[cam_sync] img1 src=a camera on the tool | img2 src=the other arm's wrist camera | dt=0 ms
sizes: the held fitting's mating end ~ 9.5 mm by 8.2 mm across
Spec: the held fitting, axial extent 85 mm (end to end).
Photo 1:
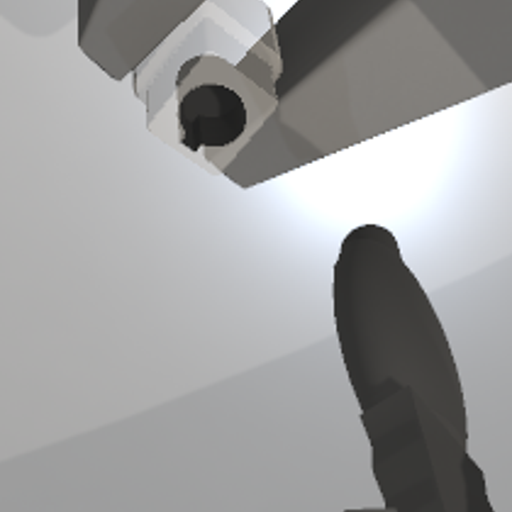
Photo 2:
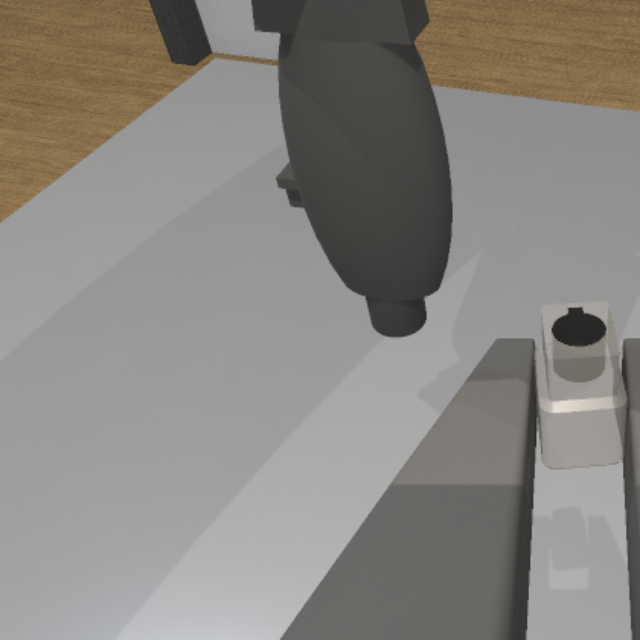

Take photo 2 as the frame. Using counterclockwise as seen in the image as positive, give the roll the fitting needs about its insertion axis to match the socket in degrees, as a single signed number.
15.2
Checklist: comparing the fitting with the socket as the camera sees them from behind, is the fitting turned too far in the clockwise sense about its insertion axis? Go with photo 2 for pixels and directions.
Yes
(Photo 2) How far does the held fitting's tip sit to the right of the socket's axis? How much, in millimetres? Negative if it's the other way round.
-26.7
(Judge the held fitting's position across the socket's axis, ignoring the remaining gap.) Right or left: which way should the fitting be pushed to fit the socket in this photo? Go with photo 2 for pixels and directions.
It should be pushed to the right.
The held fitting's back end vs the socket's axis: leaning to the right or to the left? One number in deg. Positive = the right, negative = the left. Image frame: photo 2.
1.1
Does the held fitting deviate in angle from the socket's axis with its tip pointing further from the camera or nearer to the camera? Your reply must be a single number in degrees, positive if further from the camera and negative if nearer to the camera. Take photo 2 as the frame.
2.5
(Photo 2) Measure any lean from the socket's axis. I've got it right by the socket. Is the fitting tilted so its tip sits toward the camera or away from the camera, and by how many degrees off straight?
Tip away from the camera, 2.5°
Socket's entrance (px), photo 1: (213, 115)
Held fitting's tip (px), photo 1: (368, 249)
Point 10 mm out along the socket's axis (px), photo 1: (218, 159)
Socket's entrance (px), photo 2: (579, 329)
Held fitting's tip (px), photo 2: (399, 320)
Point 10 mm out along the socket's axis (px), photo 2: (579, 274)
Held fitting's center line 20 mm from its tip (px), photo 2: (377, 202)
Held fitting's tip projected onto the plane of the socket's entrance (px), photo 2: (402, 336)
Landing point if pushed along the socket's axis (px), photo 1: (365, 236)
